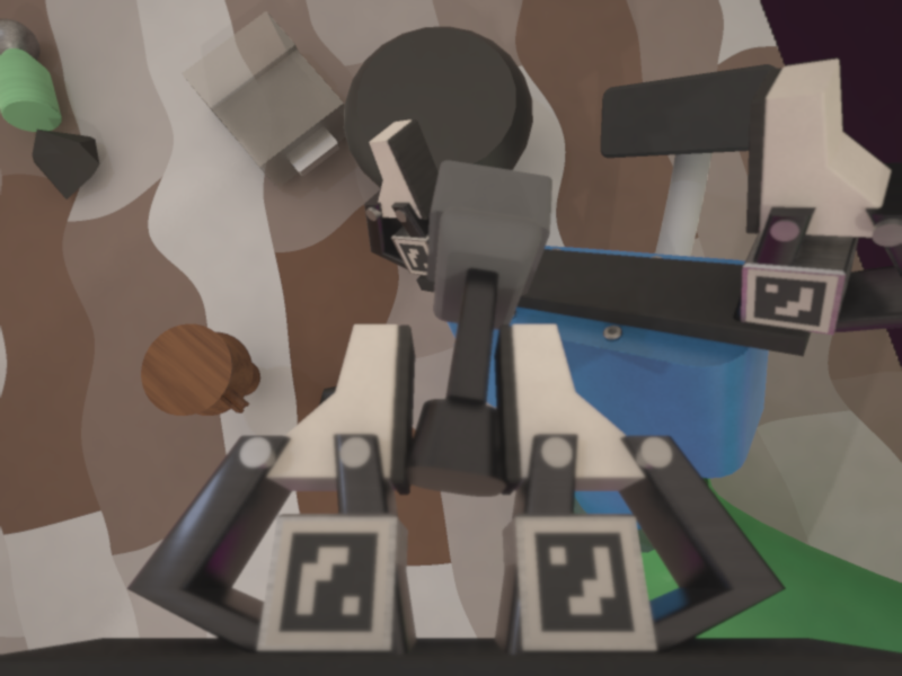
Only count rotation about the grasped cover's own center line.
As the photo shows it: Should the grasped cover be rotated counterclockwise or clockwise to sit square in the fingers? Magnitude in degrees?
counterclockwise, 4 deg
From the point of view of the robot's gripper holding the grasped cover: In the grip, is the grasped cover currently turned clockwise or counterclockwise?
clockwise
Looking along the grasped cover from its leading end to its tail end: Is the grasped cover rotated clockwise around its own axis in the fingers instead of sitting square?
no
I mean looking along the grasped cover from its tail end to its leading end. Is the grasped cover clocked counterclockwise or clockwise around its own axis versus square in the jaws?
clockwise
